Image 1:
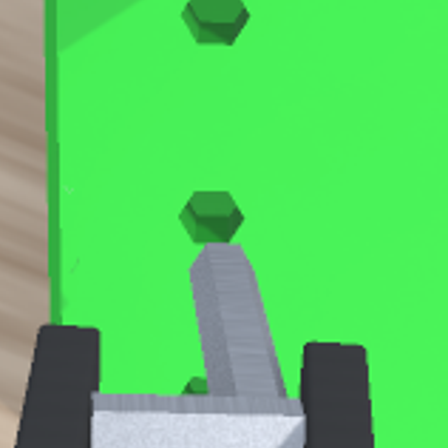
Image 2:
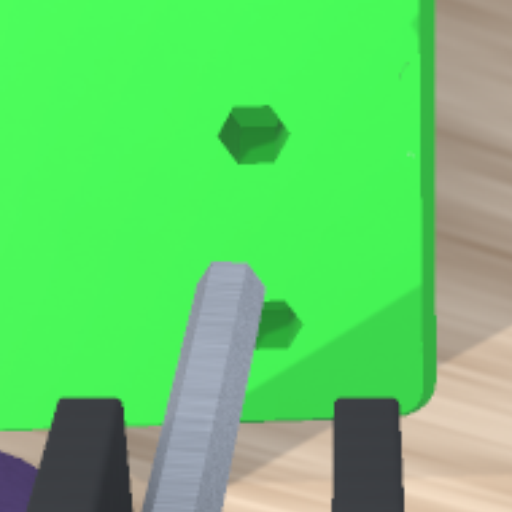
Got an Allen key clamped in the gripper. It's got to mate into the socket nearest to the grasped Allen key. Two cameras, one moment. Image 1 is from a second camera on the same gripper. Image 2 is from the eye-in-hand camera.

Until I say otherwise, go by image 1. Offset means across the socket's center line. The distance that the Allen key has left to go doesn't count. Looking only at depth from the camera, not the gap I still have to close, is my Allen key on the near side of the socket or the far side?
It's on the near side.
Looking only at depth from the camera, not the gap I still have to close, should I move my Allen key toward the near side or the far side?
Toward the far side.
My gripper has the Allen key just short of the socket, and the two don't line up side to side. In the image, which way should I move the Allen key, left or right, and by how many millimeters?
Left, 1.4 mm
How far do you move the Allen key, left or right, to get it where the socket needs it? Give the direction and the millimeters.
1.4 mm left
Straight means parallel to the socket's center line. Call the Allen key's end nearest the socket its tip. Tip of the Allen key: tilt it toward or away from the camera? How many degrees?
Toward, 5°
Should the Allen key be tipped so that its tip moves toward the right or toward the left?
Its tip should move toward the right.
